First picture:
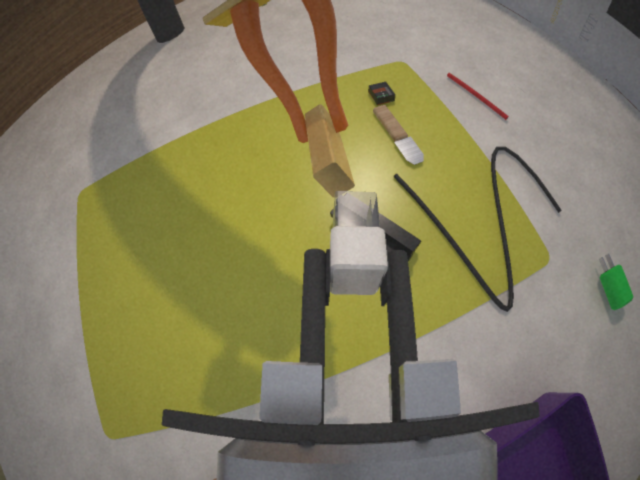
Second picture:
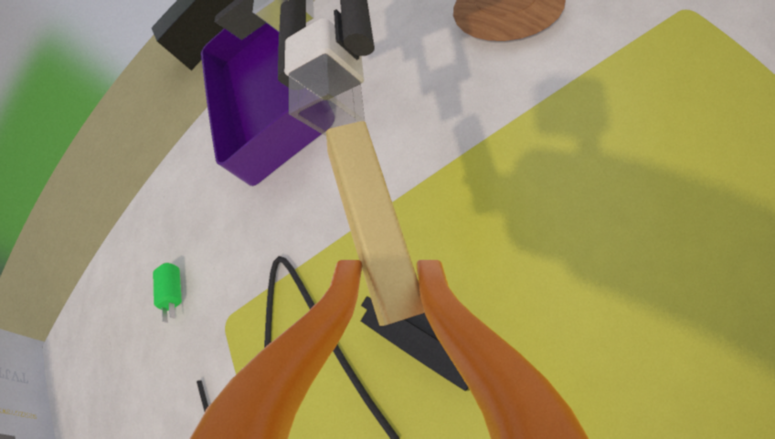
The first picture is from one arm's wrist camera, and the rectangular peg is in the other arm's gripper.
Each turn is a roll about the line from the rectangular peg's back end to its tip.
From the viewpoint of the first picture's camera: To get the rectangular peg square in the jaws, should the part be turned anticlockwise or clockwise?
Clockwise
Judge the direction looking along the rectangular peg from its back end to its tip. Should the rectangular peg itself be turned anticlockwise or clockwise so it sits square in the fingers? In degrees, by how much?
Anticlockwise, 7°
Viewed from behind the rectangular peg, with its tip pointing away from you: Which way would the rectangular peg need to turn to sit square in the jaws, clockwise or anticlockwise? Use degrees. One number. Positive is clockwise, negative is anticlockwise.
-7
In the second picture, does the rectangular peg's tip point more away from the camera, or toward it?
Away
